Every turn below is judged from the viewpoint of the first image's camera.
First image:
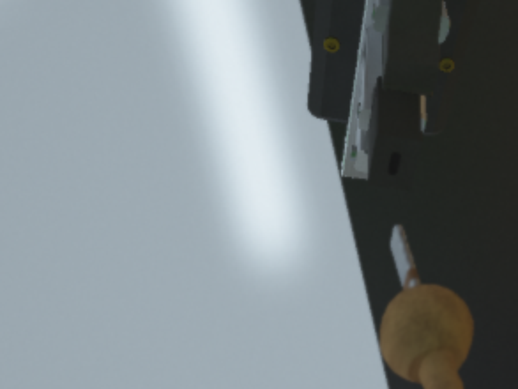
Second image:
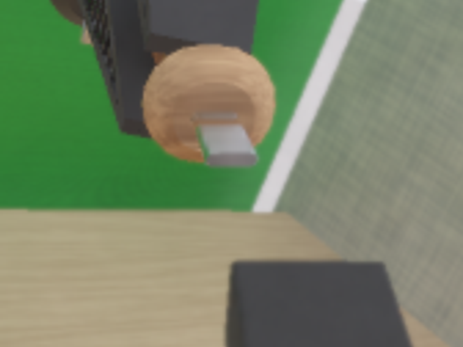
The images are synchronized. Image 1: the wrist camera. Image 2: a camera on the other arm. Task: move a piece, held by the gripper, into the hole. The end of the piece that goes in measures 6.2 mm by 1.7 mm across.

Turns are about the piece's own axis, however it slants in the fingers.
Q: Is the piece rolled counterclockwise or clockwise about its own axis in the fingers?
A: clockwise
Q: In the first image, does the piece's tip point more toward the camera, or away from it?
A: away
